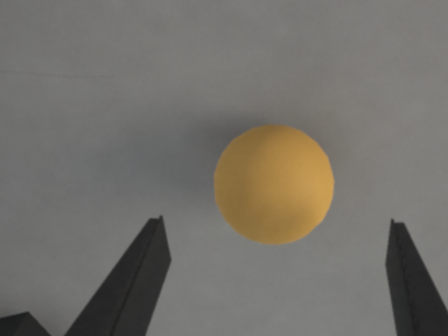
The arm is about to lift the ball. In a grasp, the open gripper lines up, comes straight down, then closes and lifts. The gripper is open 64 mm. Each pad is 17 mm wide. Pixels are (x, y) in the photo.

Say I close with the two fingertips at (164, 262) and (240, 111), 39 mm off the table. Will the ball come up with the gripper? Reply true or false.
false
